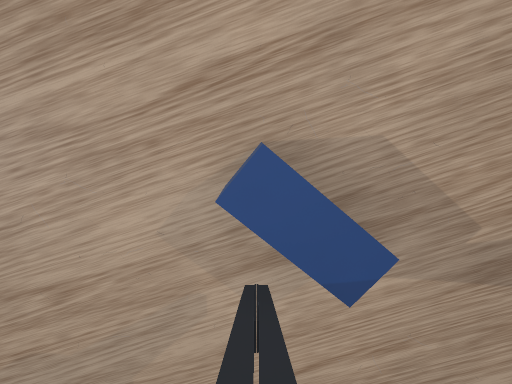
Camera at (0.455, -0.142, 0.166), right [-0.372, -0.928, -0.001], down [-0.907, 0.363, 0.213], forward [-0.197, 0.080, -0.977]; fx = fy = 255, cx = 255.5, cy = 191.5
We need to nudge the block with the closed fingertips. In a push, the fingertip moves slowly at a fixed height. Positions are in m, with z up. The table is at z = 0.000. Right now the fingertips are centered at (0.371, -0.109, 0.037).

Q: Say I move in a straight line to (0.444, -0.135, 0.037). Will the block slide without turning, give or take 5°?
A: No.

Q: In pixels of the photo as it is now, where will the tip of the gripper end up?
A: (250, 161)

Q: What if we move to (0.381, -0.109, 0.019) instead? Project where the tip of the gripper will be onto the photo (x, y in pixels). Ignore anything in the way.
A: (250, 267)

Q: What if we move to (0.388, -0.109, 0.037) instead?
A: (245, 272)
